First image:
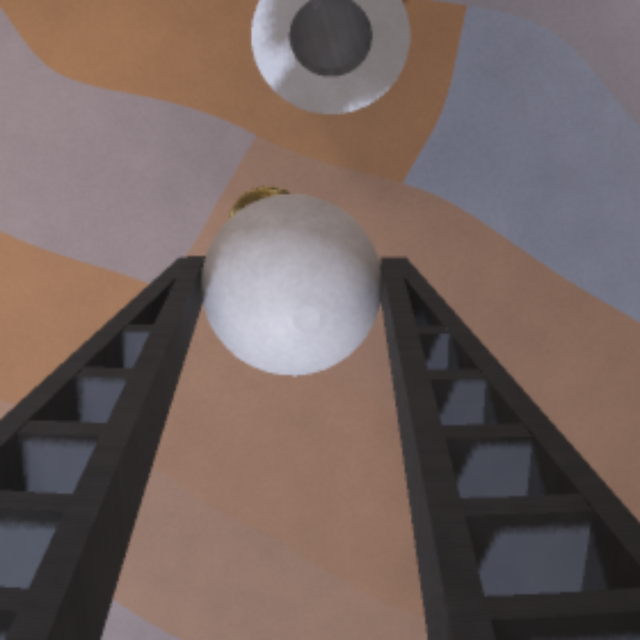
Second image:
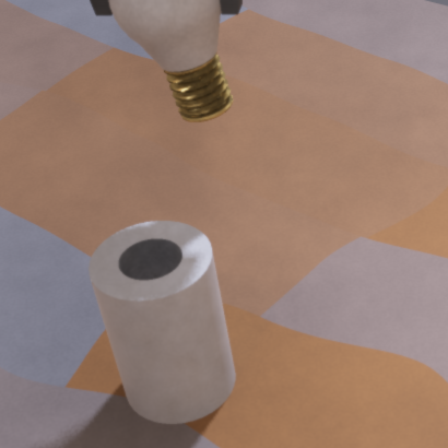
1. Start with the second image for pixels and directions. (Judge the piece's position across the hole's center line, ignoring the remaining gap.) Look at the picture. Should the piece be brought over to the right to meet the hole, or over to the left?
left

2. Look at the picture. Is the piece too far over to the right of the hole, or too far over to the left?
right

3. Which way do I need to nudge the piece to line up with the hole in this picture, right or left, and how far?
Left, 17.9 mm

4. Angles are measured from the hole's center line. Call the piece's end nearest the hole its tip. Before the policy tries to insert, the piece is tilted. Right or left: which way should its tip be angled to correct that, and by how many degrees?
Left, 9 degrees

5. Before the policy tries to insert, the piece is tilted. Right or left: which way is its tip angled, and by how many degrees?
Right, 9 degrees

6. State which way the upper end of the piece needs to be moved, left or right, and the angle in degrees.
Right, 9 degrees

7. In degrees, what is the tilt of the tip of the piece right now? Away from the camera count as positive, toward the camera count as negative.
-6°

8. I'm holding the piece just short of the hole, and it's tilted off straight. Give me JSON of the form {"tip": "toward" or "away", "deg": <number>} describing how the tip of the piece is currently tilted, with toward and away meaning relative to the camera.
{"tip": "toward", "deg": 6}

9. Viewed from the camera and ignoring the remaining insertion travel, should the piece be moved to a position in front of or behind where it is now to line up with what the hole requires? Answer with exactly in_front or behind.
in_front

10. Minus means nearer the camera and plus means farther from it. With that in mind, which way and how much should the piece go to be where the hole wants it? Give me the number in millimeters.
-21.1 mm
